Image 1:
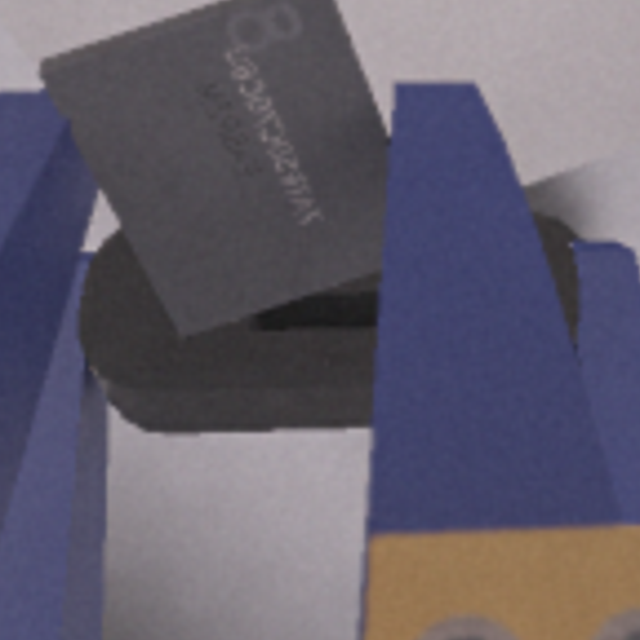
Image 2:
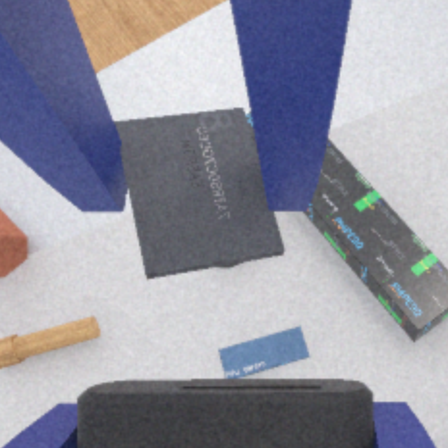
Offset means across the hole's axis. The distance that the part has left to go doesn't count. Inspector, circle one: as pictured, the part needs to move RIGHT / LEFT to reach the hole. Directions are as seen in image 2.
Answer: Right
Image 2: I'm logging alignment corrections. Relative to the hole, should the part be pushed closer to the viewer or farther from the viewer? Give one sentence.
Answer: It should be pushed farther from the viewer.
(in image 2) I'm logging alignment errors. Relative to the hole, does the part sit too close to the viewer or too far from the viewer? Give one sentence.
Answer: It sits too close to the viewer.
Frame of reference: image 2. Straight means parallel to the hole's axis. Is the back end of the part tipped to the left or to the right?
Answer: left
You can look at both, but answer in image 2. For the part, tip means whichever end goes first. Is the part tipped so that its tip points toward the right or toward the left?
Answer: Its tip points toward the right.
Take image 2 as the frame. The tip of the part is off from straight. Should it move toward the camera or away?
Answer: away
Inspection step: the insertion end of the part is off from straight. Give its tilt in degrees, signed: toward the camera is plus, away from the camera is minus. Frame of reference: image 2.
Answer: 24°
